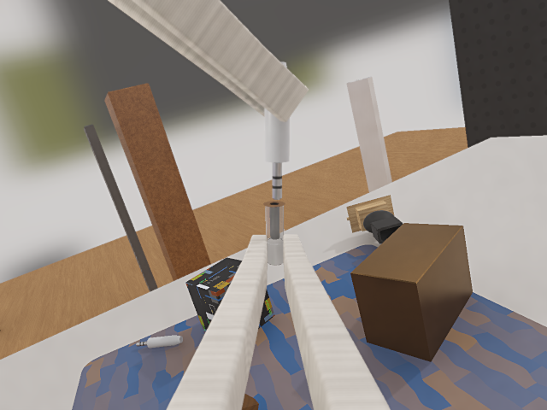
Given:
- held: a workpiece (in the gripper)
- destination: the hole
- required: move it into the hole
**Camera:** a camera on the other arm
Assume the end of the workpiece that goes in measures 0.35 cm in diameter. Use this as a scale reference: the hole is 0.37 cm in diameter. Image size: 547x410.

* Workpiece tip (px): (277, 199)
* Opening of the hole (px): (274, 203)
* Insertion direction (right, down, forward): [0.02, 0.96, 0.28]
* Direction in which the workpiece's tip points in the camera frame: [0.00, 0.97, 0.25]
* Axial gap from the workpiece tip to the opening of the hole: 3.9 mm
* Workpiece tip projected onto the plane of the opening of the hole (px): (277, 209)
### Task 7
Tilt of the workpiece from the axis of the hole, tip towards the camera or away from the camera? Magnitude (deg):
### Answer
1° towards
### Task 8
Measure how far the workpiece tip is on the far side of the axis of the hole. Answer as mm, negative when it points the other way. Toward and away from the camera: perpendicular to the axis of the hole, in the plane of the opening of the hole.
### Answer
-7.3
